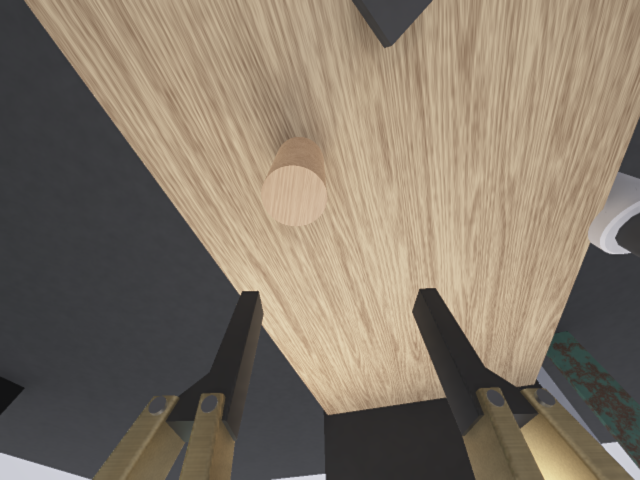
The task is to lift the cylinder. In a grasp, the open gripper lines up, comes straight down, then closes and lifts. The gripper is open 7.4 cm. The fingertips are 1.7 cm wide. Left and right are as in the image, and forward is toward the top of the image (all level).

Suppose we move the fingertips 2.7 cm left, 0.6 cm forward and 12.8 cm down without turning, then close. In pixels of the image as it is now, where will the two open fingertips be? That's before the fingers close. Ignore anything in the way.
(256, 187) and (339, 186)

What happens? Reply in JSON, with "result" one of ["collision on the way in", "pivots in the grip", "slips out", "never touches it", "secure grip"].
{"result": "secure grip"}

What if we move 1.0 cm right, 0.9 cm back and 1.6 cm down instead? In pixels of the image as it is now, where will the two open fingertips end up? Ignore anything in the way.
(286, 291) and (419, 289)

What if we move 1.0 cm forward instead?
(258, 287) and (420, 285)
